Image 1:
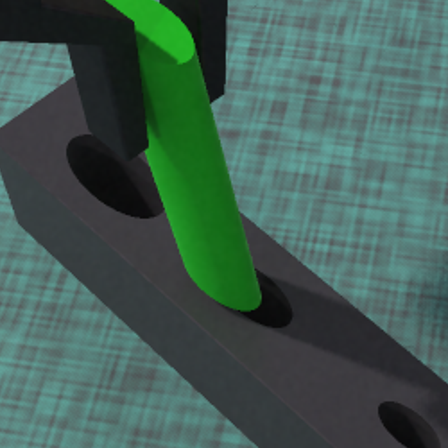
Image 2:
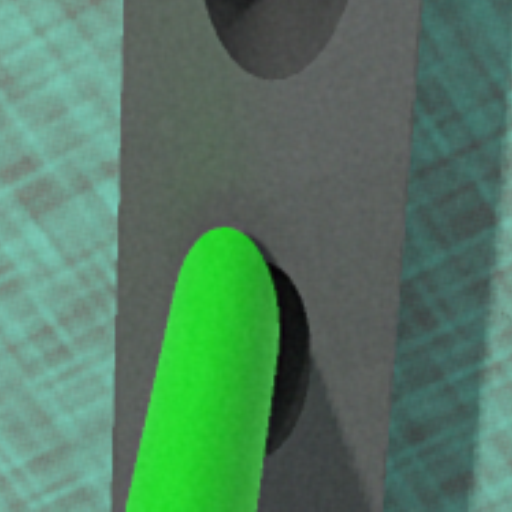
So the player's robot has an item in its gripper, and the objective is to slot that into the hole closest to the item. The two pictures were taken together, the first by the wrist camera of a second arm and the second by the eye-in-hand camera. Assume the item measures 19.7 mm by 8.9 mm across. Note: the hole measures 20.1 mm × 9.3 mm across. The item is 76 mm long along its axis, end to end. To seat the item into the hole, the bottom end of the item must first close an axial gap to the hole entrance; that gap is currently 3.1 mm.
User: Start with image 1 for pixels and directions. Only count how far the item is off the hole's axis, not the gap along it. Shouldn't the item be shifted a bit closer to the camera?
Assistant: Yes
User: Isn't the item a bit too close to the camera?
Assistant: No
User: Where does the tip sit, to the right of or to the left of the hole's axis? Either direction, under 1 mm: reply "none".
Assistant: left
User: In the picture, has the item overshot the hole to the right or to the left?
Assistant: It has overshot to the left.
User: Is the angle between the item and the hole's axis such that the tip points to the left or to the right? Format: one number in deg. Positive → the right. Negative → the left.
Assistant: 4.2
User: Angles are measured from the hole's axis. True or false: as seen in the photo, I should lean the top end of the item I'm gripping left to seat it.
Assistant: False
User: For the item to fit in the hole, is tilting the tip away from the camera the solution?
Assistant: No
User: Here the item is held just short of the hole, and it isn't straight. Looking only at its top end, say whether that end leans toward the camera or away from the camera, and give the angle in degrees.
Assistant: Toward the camera, 3.4°
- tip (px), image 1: (221, 277)
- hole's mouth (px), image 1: (252, 293)
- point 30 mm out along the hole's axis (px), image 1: (240, 200)
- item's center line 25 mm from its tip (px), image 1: (200, 208)
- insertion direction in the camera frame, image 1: [0.04, 0.60, 0.80]
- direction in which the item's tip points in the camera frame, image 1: [0.10, 0.54, 0.83]
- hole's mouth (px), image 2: (255, 361)
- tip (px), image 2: (224, 330)
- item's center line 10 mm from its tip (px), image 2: (210, 411)
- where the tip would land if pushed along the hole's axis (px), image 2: (225, 307)
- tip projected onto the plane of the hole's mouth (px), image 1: (223, 285)
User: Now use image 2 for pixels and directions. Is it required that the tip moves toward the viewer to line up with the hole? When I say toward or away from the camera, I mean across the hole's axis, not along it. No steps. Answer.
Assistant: no
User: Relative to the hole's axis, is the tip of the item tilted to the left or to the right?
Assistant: right
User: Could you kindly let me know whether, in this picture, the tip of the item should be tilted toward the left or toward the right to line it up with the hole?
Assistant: The tip should be tilted toward the left.
